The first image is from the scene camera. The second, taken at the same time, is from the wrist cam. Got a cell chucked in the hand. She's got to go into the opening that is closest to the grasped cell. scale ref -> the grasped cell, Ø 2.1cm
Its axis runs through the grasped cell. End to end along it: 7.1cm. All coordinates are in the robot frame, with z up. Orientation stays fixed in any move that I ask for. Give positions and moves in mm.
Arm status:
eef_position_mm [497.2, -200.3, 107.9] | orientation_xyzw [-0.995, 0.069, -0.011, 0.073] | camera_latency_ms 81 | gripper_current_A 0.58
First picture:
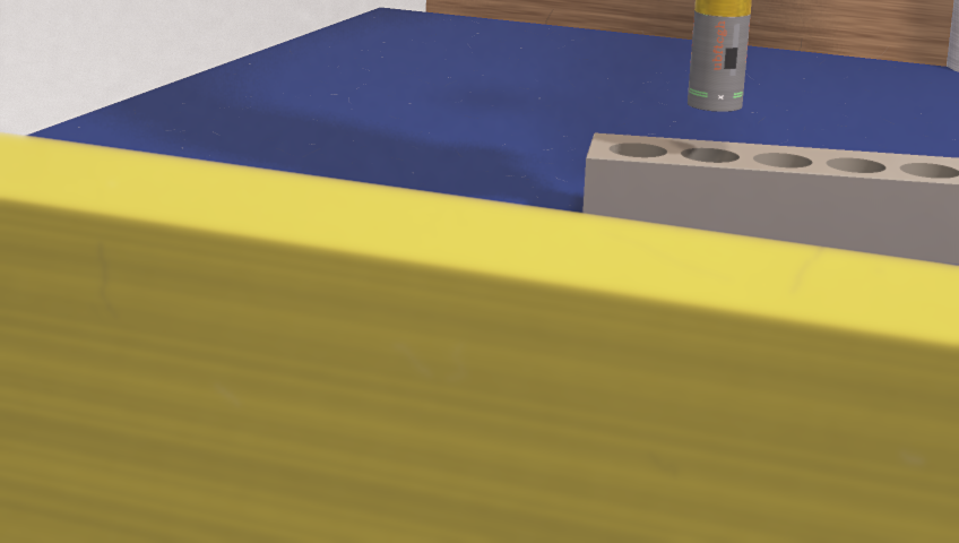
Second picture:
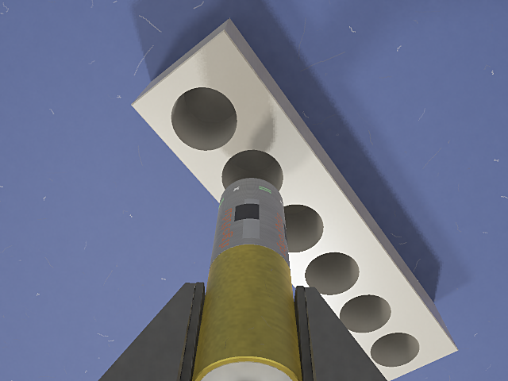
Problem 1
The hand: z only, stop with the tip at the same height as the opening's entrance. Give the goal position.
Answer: [497.2, -200.3, 88.3]
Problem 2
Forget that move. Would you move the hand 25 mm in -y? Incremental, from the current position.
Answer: [0.0, -25.0, 0.0]
